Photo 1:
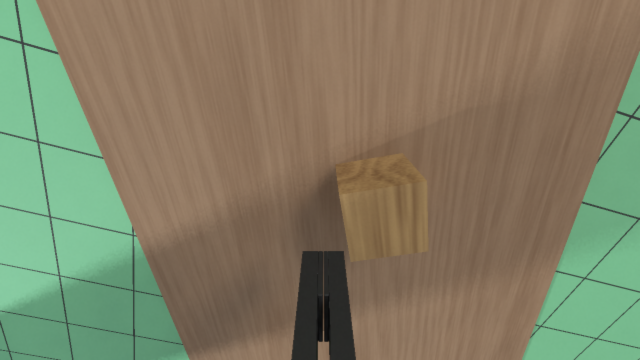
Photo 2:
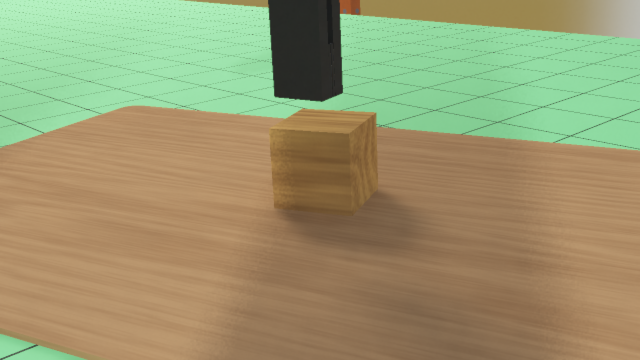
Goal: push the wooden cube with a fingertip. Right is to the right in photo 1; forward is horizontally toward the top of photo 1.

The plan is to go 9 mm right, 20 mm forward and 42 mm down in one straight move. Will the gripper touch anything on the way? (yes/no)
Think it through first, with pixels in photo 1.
Path of the gripper's tip: (323, 273) to (339, 184)
Height above the table: 55 mm to 14 mm
After 21 mm, a finger hits the wooden cube at (341, 207).
Answer: yes
